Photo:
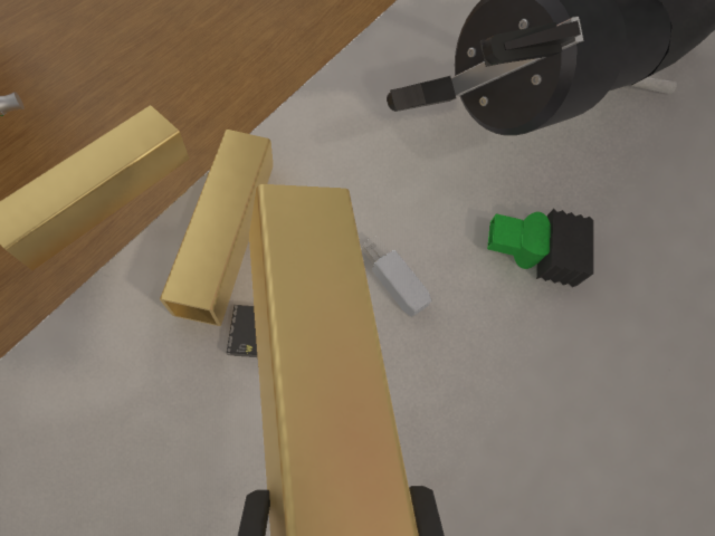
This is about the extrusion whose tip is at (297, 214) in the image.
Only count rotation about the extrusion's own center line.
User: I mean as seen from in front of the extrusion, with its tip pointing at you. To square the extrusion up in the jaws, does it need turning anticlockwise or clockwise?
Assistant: clockwise

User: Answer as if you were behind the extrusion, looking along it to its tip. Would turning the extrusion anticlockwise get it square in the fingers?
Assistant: yes

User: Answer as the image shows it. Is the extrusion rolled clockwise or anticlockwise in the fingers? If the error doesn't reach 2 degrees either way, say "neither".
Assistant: clockwise
